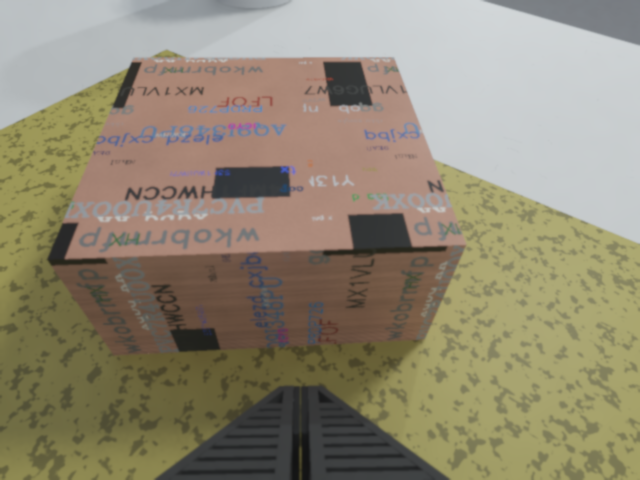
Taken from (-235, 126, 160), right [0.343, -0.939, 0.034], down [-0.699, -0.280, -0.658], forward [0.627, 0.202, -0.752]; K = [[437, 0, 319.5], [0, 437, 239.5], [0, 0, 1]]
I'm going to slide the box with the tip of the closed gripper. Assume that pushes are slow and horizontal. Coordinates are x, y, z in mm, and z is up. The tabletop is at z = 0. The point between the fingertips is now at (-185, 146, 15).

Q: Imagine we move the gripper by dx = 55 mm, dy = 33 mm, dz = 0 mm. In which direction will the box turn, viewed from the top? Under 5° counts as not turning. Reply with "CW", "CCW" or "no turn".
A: no turn

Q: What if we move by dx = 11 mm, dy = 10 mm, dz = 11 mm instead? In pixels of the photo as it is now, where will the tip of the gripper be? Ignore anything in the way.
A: (284, 352)
